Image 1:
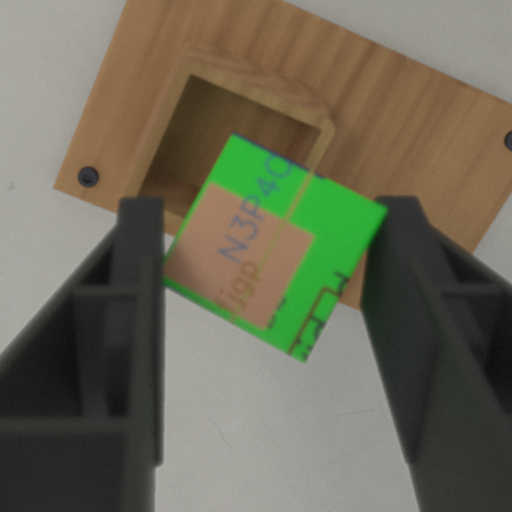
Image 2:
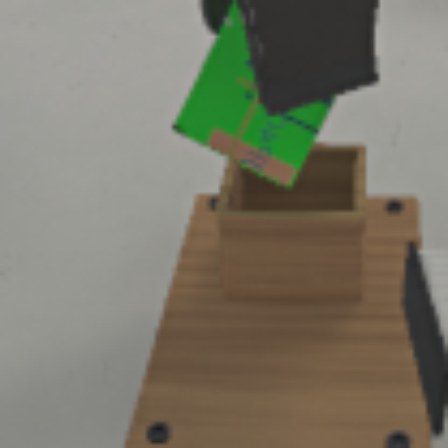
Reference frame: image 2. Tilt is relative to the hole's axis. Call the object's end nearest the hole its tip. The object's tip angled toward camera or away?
toward
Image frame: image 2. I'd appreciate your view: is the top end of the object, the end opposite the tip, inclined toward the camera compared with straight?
No
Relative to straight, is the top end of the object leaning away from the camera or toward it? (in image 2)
It leans 17.6 degrees away from the camera.
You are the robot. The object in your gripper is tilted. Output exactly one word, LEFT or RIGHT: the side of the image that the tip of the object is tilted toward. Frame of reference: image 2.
LEFT
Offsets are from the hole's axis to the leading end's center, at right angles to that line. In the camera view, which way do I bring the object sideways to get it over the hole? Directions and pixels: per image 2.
To the right
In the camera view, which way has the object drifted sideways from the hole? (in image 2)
To the left
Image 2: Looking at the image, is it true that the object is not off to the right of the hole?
Yes
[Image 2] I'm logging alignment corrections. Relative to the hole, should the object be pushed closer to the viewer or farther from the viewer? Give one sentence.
It should be pushed farther from the viewer.
